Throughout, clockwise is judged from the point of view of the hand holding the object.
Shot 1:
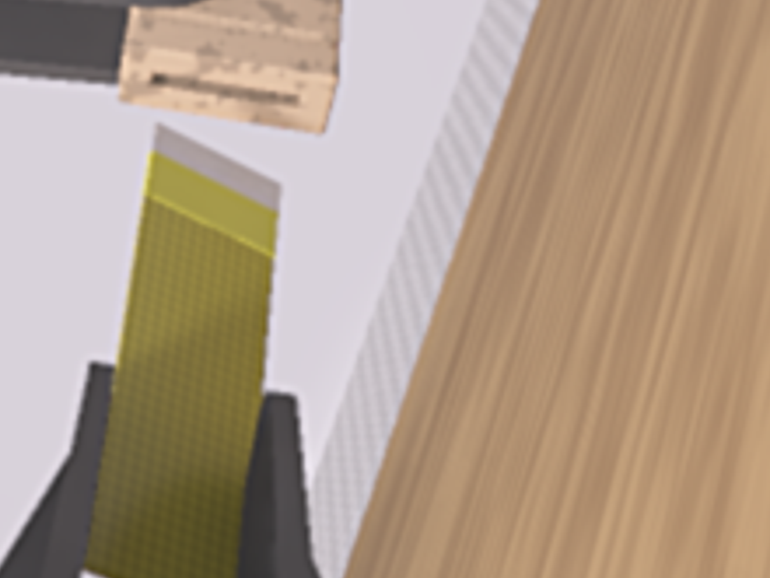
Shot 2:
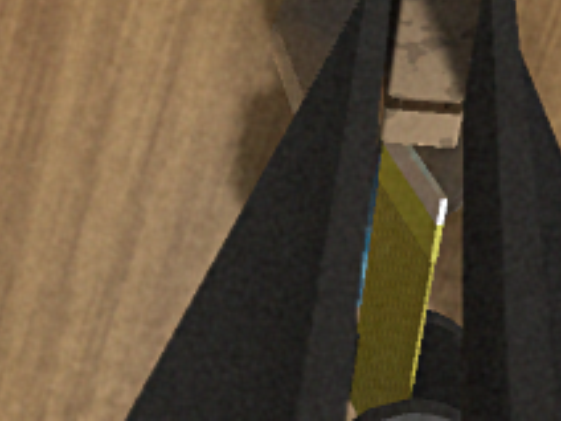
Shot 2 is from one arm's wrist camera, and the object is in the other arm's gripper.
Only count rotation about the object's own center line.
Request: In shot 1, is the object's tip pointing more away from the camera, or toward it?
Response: away

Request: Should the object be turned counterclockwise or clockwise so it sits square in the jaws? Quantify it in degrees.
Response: counterclockwise, 24 degrees
